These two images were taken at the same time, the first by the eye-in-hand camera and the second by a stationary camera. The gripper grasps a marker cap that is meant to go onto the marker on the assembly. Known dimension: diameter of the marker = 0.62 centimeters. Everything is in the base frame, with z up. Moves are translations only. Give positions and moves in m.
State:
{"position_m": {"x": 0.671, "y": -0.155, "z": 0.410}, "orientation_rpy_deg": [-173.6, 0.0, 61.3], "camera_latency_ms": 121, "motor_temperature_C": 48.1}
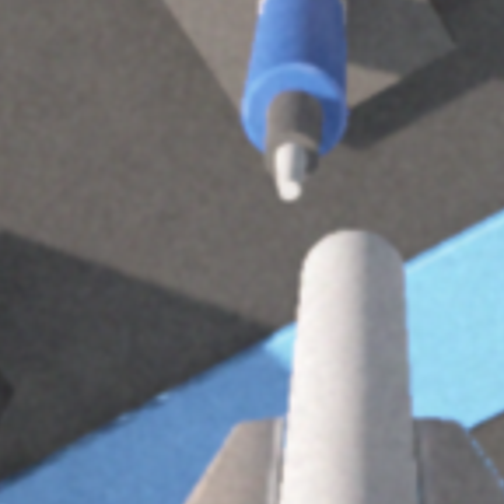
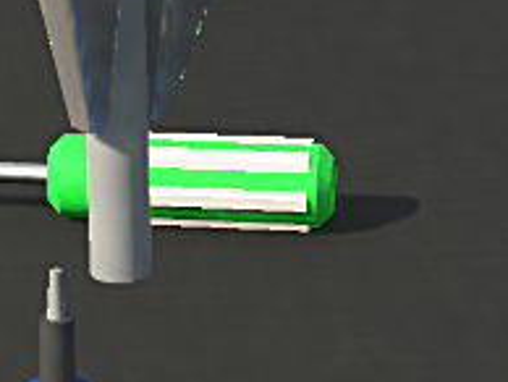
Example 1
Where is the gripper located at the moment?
{"x": 0.671, "y": -0.155, "z": 0.410}
